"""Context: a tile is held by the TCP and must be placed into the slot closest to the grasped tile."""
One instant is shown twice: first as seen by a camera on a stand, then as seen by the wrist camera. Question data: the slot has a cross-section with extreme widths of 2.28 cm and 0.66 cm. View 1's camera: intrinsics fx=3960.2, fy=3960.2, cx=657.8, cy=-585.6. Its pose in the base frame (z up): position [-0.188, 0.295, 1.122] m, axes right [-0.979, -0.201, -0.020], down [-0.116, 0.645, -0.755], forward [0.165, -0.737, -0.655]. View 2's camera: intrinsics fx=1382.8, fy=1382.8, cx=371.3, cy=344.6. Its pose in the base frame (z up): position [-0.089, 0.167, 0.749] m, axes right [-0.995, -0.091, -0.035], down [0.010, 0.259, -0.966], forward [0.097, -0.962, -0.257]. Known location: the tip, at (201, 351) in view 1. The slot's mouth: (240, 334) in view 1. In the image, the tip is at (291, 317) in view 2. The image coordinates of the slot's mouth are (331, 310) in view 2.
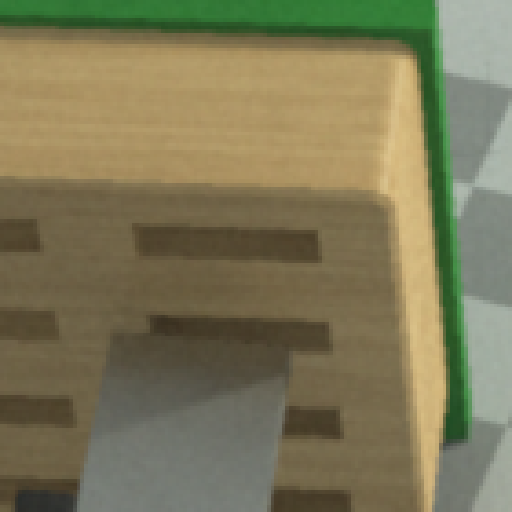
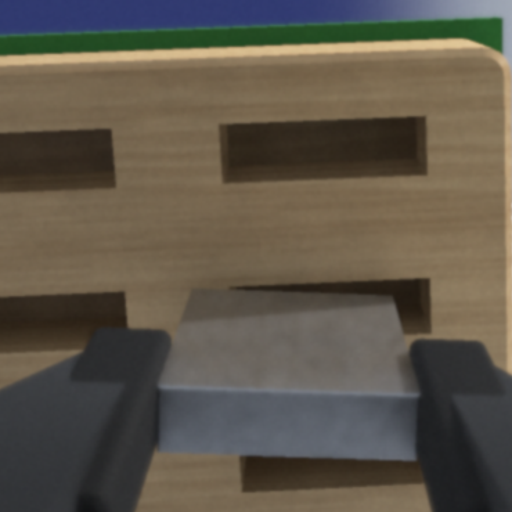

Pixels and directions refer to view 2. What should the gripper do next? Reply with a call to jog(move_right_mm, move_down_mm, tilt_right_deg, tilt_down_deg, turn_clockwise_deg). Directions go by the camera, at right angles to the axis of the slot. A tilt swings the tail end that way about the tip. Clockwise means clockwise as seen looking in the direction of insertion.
jog(4.4, -0.1, 0, 0, -5)
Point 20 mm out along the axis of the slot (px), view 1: (216, 471)
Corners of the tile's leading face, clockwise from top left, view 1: (111, 329), (290, 345), (290, 373), (113, 358)
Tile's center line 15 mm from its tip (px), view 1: (183, 454)
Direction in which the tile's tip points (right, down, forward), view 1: [0.06, -0.66, 0.75]
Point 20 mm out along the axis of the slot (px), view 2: (335, 356)
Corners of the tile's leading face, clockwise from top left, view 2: (192, 287), (392, 295), (389, 346), (191, 340)
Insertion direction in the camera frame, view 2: [-0.05, -0.25, 0.97]
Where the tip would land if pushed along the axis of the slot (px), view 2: (291, 311)
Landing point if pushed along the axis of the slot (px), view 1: (204, 332)
